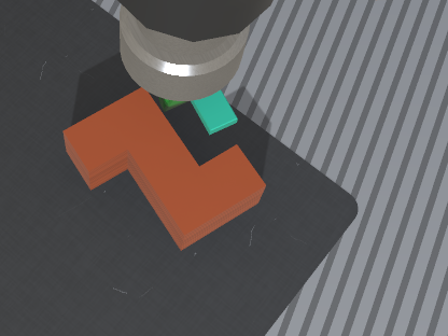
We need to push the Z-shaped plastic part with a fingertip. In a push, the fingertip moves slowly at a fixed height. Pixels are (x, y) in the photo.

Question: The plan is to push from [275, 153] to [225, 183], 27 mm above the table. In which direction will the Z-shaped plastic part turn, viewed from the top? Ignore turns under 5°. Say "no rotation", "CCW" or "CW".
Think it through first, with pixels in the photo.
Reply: In the photo, it goes mostly left.
The center of mass is at [162, 167]. Projected to the push's height, it's at [163, 160].
The push's line passes below the center of mass.
Pushing left, below the center of mass, turns it clockwise.
Answer: CW
